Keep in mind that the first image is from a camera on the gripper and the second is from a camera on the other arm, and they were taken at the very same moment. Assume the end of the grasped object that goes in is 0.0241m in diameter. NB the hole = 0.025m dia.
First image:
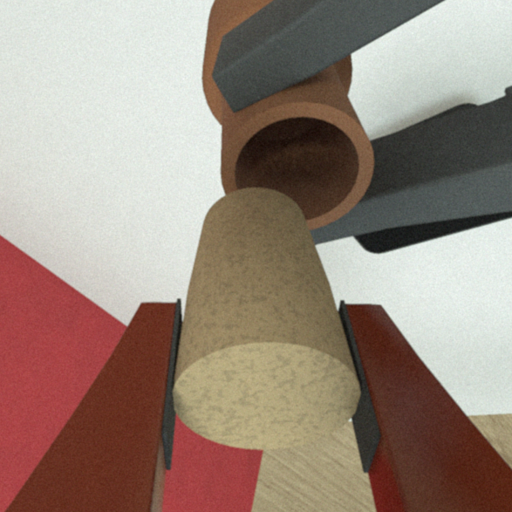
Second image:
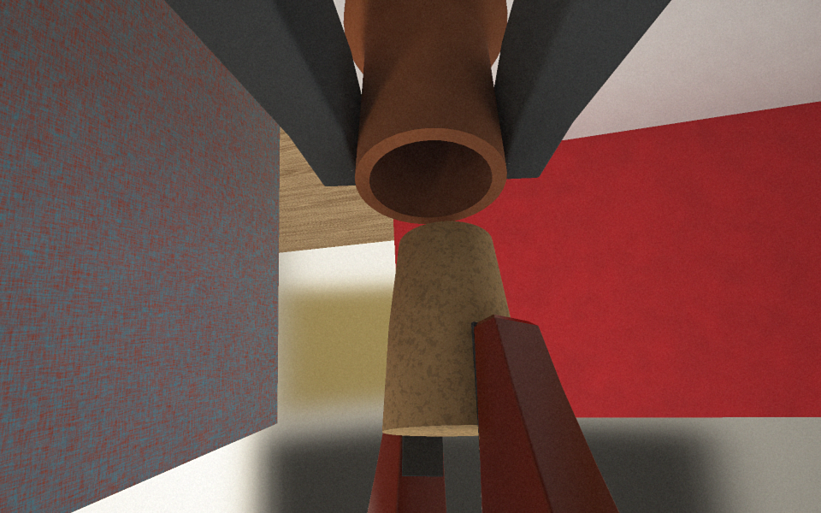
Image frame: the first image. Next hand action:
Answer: Move the grasped object 9.9 mm right and 6.6 mm towards the camera. Then slide it straight in.
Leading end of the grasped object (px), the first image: [253, 230]
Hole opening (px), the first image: [296, 173]
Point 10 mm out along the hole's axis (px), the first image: [302, 202]
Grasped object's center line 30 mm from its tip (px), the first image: [262, 357]
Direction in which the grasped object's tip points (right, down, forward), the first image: [0.02, -0.59, 0.81]
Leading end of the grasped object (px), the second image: [445, 246]
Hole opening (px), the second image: [430, 184]
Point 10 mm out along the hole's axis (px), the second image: [431, 225]
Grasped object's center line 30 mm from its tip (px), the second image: [452, 388]
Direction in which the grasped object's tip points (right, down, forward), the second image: [-0.01, -0.88, 0.48]
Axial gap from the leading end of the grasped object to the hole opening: 8.3 mm
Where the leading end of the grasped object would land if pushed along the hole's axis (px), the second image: [443, 214]
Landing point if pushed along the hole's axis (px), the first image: [252, 205]
